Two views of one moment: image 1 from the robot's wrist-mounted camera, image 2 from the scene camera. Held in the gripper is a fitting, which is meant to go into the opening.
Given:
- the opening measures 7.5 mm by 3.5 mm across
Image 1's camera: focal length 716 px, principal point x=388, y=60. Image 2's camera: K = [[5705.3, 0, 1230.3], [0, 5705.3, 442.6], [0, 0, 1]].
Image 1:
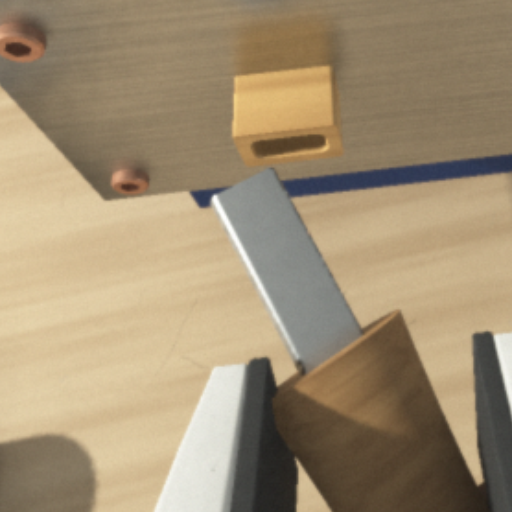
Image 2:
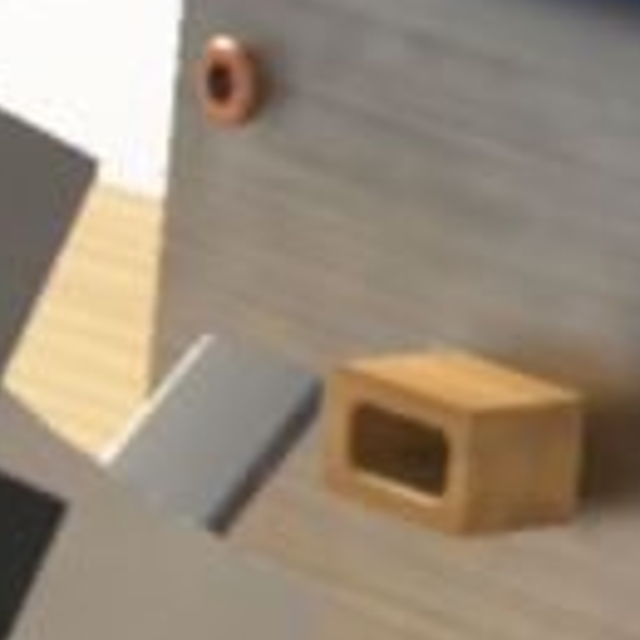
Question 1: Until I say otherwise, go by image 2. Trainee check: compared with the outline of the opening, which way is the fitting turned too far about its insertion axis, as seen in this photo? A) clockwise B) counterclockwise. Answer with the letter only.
A

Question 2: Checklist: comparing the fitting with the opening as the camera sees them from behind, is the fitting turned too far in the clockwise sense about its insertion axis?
Yes
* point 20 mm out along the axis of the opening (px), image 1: x=293, y=347
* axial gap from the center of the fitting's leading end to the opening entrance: 5 mm
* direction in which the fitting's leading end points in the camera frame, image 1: [-0.50, -0.85, 0.17]

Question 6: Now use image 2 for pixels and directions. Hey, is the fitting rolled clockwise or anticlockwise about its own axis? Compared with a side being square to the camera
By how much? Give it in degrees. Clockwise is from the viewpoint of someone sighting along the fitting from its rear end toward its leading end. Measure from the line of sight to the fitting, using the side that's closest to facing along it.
anticlockwise, 23°
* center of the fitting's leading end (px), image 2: x=263, y=373
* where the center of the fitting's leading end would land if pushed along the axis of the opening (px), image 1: x=242, y=135
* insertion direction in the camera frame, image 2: [0.66, -0.09, 0.75]

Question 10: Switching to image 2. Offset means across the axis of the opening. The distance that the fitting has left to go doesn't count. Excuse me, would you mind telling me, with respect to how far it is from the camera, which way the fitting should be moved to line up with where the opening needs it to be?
Nearer the camera

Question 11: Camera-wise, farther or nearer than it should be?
Farther

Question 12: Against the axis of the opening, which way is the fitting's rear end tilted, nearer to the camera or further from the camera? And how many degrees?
nearer, 18°
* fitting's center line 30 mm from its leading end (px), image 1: x=400, y=482
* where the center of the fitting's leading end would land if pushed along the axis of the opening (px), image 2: x=348, y=364
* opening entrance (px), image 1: x=289, y=146
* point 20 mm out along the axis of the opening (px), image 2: x=66, y=490
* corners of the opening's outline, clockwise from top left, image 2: x=350, y=397, x=449, y=434, x=442, y=504, x=343, y=466
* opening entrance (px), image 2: x=396, y=450

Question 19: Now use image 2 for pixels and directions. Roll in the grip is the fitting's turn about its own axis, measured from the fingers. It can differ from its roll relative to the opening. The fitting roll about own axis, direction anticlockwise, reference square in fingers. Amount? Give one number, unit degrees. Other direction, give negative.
-23
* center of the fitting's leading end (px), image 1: x=241, y=183
